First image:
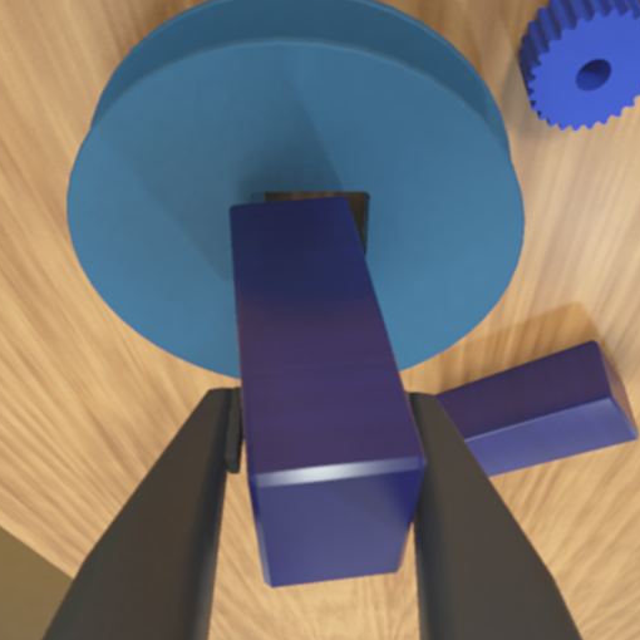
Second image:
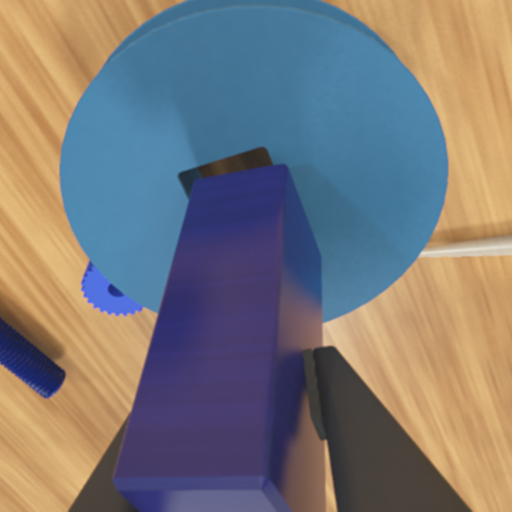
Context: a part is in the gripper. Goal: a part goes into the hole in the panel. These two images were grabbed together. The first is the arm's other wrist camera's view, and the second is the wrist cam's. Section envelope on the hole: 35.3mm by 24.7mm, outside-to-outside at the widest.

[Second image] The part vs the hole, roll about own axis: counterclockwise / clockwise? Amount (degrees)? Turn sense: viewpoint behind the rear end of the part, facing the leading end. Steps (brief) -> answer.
Across its leading end, its midline runs from (221, 223) to (301, 211)
Matched to the hole, that would run from (221, 224) to (300, 210)
So it's rolled about 1° clockwise
Answer: clockwise, 1°

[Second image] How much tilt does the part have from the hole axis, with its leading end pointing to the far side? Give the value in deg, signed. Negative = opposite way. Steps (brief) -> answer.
If it were straight, the part would be seen about 37° from end-on
It's seen about 47° from end-on
Its rear end leans 47 - 37 = 10° to the far side, so its leading end points to the near side
Answer: -10

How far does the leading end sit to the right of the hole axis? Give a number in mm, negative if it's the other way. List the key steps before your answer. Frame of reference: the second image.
Leading end at (260, 217), hole at (243, 212)
Gap along the axis ≈ 3.9 mm
Pushed straight in, it lands at (259, 208)
Its miss has a component of 16.7 px right
Scale that way ≈ 3.71 px/mm
Offset = 16.7 / 3.71 = 4.5 mm
Answer: 4.5

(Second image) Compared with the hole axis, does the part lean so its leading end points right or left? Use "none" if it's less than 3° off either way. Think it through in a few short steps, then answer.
Leading end at (260, 217)
50 mm back along its center line: (238, 420)
If it were straight, that would be at (270, 394)
The difference has a component of 32.9 px left
At about 5.62 px/mm, that's 32.9 / 5.62 = 5.9 mm
Its rear end leans asin(5.9 / 50) = 7° that way, so its leading end points right
Answer: right

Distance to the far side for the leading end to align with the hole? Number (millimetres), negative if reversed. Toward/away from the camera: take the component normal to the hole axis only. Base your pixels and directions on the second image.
1.1

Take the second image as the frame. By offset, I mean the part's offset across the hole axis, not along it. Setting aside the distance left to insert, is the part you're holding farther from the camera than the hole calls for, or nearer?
Nearer
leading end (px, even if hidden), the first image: (290, 266)
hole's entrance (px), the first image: (312, 254)
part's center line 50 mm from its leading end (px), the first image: (321, 447)
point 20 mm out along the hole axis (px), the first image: (309, 322)
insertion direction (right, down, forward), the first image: [0.04, -0.83, 0.56]
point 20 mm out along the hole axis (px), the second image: (243, 264)
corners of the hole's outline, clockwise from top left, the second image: (175, 173), (265, 145), (306, 248), (223, 271)
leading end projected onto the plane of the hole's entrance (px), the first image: (291, 253)

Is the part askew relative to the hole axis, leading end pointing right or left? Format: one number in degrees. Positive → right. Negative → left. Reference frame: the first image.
-9

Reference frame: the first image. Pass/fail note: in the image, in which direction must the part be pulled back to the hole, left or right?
Right
